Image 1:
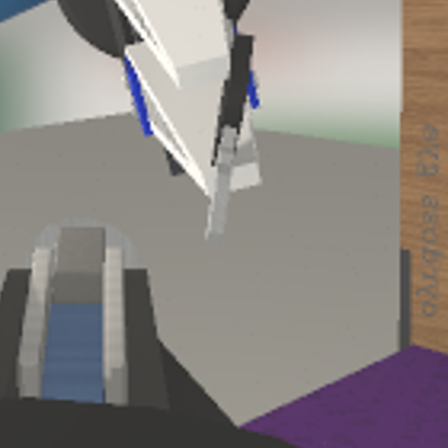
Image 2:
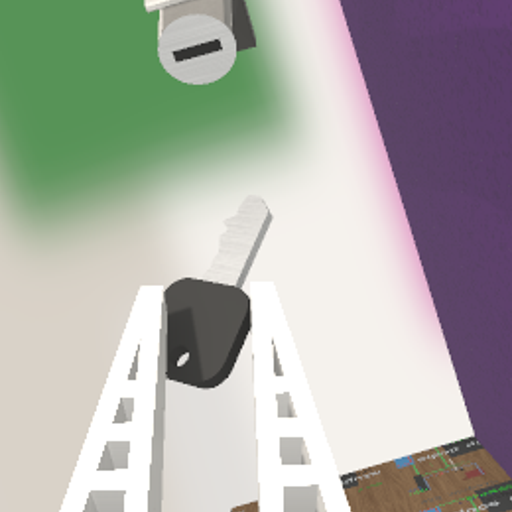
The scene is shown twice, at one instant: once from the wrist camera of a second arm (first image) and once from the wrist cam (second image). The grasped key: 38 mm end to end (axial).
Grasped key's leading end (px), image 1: (214, 238)
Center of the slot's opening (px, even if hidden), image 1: (82, 273)
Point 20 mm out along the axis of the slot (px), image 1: (85, 212)
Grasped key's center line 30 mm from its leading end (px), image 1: (233, 94)
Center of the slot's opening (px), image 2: (197, 50)
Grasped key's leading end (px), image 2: (256, 198)
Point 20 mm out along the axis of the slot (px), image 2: (197, 115)
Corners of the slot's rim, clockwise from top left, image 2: (172, 51), (219, 38), (222, 49), (176, 62)
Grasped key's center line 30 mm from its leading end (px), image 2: (192, 338)
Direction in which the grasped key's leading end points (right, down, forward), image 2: [0.39, -0.87, 0.30]
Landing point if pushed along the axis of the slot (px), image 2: (250, 121)
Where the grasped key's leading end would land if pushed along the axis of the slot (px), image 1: (232, 313)

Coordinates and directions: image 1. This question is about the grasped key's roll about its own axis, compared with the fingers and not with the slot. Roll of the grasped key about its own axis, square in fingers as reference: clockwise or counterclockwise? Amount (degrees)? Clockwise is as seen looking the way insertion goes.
Counterclockwise, 26 deg

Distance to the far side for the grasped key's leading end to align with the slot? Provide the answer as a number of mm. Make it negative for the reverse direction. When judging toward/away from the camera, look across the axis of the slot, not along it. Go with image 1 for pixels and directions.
-7

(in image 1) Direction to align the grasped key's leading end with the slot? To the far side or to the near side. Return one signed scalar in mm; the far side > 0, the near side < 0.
-7

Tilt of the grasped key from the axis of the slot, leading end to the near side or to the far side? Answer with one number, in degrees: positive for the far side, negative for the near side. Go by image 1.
28

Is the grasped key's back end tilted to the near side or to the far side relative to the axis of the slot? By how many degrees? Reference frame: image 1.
Near side, 28 deg

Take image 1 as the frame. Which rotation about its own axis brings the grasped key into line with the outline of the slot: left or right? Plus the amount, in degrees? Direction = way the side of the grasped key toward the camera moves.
Left, 8 deg

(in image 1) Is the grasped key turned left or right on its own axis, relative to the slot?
Right

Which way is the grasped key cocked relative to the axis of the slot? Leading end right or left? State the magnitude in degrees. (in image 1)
Left, 13 deg

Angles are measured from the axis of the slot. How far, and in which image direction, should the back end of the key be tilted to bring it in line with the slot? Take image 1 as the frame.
13° to the left
